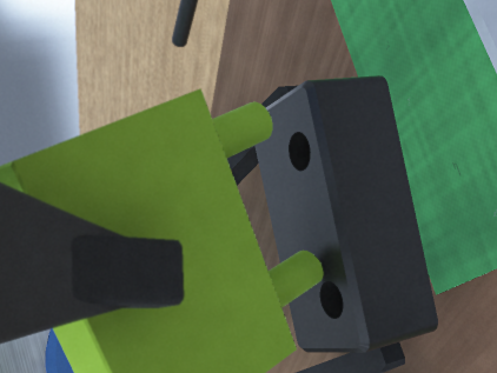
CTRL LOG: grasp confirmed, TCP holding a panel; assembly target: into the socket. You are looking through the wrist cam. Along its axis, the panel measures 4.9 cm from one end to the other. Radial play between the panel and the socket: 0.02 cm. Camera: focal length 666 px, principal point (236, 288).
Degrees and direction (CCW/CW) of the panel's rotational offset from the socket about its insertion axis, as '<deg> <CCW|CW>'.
9 CW

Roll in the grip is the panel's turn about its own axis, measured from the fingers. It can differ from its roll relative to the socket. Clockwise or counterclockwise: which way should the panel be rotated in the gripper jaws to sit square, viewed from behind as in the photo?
Counterclockwise

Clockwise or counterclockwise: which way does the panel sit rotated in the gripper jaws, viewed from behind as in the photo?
Clockwise

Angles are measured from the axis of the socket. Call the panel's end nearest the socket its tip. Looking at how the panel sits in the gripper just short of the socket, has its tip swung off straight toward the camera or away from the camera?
Its tip has swung 9° away from the camera.

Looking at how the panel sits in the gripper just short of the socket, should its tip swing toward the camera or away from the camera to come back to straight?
Its tip should swing 9° toward the camera.

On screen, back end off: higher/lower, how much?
Lower, 15°

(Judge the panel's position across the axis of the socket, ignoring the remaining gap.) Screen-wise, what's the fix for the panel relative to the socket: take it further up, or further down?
Take it further down on the screen.

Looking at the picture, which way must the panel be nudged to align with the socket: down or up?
Down

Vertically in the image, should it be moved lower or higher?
Lower
